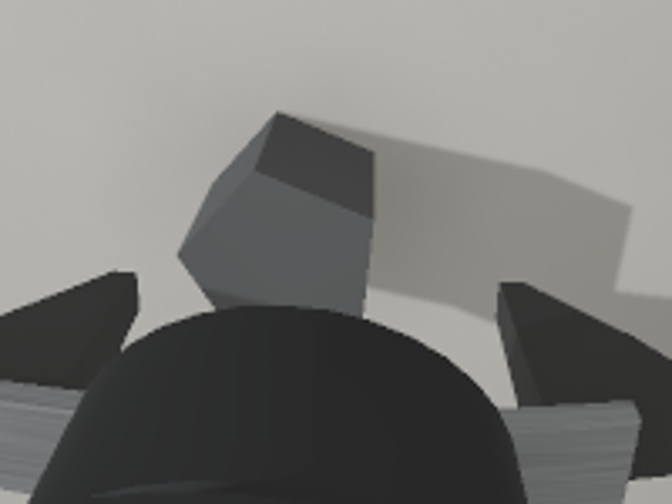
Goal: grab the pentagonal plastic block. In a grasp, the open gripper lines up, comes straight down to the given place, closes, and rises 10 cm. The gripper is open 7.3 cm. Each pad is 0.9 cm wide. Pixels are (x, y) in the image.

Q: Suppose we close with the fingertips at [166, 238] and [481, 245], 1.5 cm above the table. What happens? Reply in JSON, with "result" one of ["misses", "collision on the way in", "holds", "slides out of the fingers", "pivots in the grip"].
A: {"result": "holds"}
